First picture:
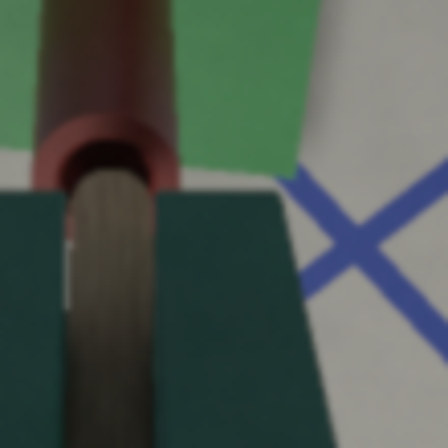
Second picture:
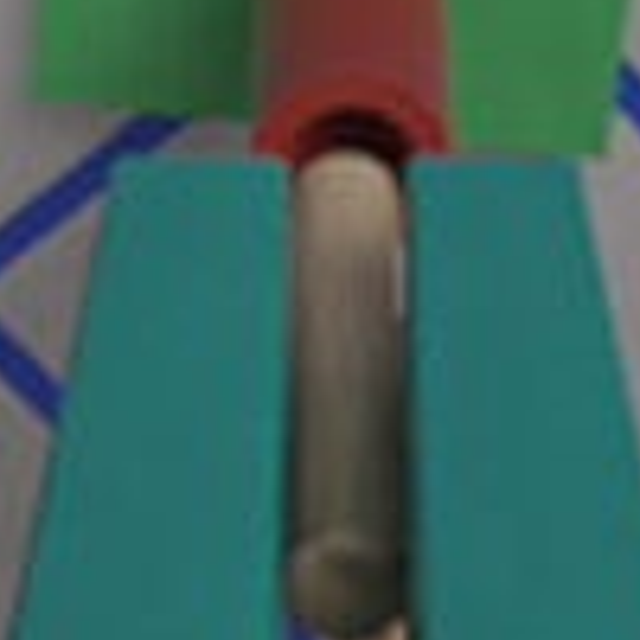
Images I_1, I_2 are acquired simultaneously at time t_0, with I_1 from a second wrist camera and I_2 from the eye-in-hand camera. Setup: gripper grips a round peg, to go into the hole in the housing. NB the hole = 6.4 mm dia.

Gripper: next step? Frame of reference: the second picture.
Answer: It's lined up and straight, so slide it straight in.
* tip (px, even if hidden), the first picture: x=111, y=201
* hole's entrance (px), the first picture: x=105, y=182
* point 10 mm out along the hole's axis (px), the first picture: x=105, y=253
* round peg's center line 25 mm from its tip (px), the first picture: x=110, y=399
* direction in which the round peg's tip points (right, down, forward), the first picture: [0.00, -0.26, 0.96]
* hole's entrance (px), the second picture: x=351, y=167
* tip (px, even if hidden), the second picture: x=343, y=198
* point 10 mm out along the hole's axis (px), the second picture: x=351, y=264
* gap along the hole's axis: 3 mm
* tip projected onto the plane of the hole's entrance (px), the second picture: x=343, y=169
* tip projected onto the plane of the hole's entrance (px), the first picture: x=111, y=180
